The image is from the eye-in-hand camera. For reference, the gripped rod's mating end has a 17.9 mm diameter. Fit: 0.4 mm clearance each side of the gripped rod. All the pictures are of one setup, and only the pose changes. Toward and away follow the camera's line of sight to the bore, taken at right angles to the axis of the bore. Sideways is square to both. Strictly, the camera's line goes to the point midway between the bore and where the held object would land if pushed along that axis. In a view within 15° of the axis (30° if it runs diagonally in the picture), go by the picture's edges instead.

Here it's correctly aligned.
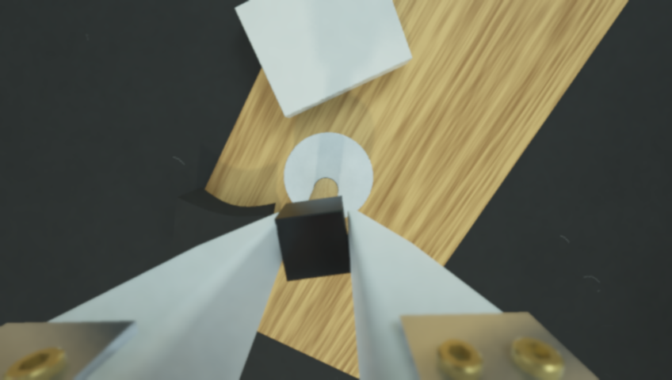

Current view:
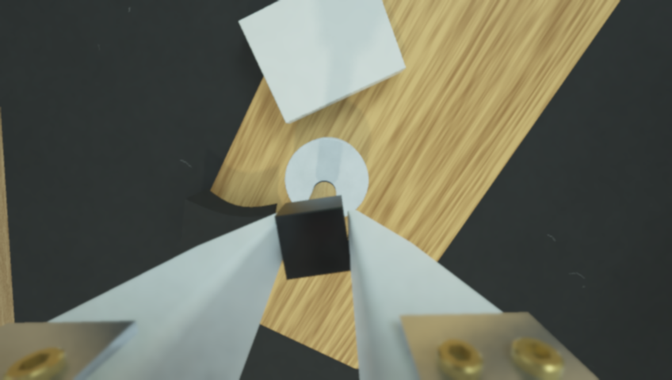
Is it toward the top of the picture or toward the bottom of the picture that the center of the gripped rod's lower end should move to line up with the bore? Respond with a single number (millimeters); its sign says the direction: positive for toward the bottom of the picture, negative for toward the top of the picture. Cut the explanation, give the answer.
1.6

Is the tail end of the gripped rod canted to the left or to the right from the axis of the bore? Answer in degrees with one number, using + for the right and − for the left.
1

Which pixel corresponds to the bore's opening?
(324, 192)

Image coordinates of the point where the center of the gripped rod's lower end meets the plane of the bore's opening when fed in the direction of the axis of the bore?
(325, 190)

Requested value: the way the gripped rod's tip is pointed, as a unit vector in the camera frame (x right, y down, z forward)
[-0.02, -0.18, 0.98]

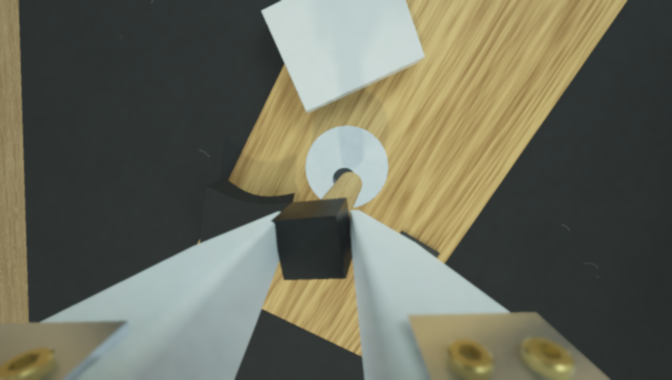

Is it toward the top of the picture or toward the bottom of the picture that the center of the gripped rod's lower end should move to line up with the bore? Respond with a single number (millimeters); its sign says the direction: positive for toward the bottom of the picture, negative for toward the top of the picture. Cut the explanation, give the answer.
-0.3

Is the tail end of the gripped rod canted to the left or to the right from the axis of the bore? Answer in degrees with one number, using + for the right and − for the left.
-11

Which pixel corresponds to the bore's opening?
(344, 179)

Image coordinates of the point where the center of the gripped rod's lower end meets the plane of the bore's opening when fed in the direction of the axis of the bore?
(349, 179)

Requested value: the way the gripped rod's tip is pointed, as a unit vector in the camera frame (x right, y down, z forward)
[0.19, -0.27, 0.95]

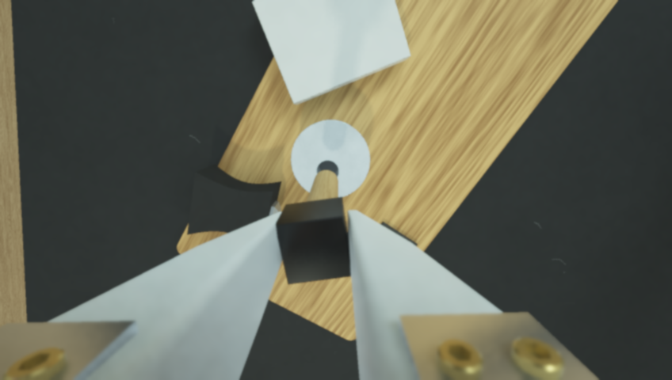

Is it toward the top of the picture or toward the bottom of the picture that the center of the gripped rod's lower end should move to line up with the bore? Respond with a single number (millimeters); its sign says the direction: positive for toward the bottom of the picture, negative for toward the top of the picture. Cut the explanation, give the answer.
-2.2

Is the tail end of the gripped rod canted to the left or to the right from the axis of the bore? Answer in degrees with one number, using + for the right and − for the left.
0

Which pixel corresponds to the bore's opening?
(327, 171)

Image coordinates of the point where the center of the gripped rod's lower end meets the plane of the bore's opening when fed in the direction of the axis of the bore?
(327, 173)

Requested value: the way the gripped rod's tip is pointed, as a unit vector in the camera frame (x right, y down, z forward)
[0.00, -0.29, 0.96]

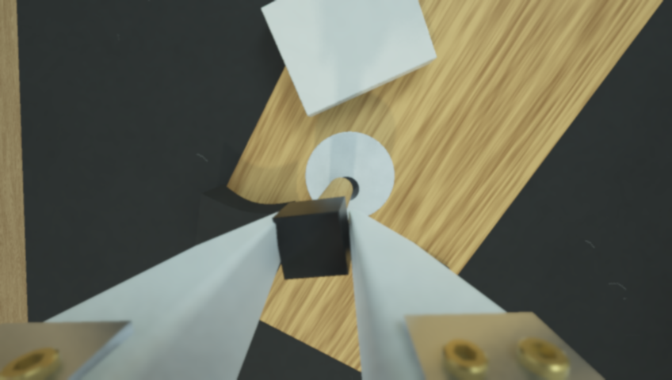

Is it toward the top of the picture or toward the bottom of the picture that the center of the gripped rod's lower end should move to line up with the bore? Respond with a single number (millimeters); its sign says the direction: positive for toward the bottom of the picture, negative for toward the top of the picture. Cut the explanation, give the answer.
0.0

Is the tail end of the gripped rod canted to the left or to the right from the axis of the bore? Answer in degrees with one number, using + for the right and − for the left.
-4

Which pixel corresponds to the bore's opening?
(346, 188)

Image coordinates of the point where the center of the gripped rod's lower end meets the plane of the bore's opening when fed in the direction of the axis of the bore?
(340, 188)

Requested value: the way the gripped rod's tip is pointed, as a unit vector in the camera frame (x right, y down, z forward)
[0.11, -0.22, 0.97]

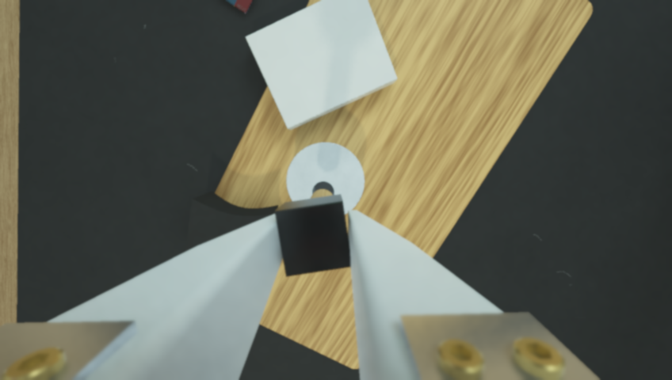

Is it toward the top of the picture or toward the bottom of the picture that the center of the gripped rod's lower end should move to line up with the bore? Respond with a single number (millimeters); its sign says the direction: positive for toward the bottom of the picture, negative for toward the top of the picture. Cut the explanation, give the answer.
-1.7

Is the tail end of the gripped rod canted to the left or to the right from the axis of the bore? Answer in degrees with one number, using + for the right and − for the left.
1

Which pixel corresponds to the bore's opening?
(323, 192)

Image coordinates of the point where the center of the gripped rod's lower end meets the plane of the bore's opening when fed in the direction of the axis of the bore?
(323, 194)

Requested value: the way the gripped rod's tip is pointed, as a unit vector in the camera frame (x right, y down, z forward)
[-0.03, -0.11, 0.99]

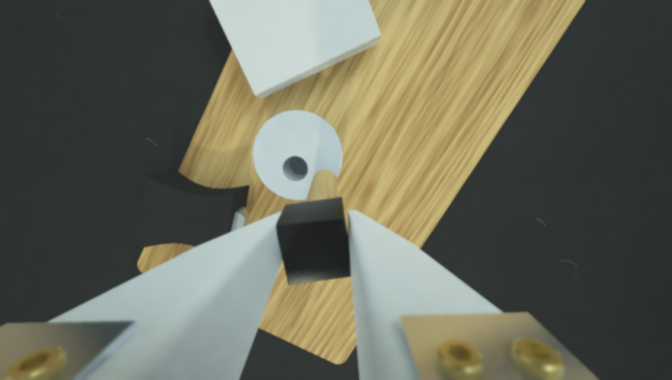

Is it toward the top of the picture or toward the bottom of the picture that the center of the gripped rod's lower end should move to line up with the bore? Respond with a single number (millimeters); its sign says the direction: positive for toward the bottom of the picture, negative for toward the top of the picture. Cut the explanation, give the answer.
-8.9

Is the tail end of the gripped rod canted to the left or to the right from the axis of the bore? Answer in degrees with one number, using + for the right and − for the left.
1

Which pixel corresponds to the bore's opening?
(295, 168)

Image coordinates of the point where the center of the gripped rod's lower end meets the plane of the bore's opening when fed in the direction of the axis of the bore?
(324, 180)

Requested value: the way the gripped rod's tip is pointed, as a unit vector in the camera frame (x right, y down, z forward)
[-0.01, -0.30, 0.96]

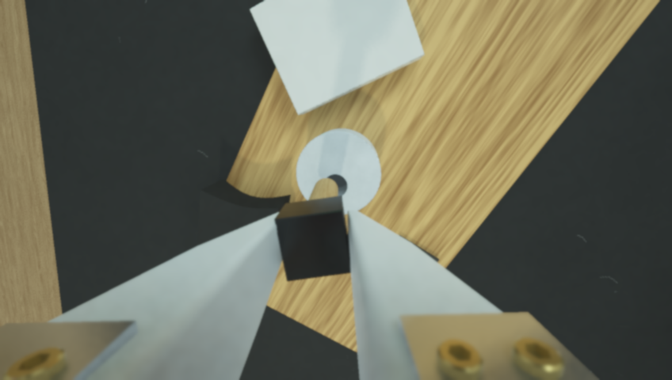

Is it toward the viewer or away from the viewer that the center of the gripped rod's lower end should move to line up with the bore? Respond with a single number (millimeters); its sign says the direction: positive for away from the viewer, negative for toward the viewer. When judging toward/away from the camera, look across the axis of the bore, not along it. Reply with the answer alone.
-2.5

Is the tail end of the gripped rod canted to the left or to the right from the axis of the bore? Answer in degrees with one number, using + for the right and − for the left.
3

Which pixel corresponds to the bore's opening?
(335, 186)

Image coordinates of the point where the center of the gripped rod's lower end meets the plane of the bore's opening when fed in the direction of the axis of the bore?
(327, 185)

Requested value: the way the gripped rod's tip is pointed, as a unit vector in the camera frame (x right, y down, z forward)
[0.00, -0.21, 0.98]
